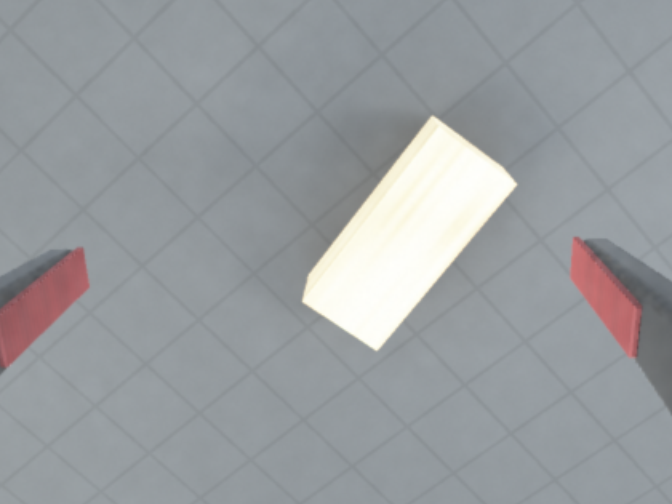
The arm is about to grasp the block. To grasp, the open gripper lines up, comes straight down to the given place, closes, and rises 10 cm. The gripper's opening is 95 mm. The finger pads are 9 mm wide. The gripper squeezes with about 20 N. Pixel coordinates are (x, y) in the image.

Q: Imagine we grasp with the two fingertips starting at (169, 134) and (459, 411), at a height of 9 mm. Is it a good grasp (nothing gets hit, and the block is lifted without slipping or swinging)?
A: Yes.
